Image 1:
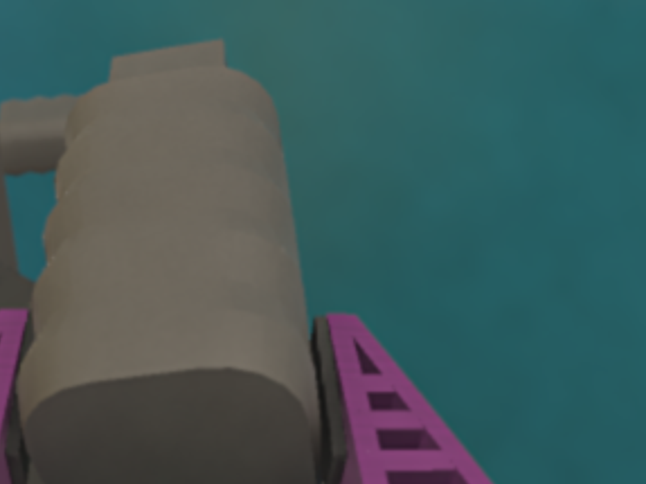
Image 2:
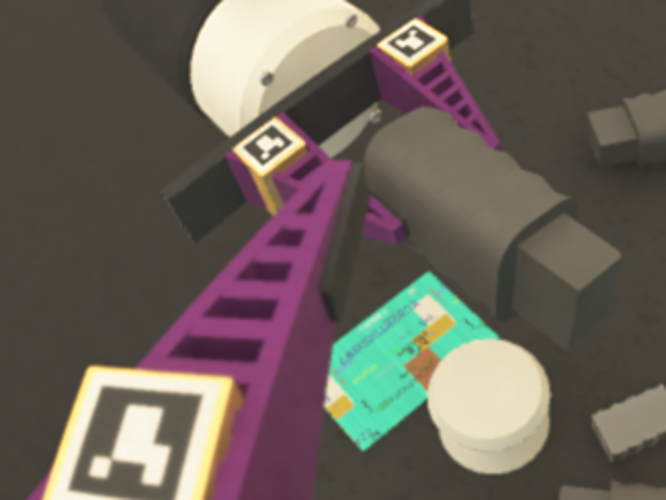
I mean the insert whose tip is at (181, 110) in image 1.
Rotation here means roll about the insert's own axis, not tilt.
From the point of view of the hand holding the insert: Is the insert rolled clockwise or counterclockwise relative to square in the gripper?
Counterclockwise
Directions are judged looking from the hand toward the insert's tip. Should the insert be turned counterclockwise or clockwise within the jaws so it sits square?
Clockwise
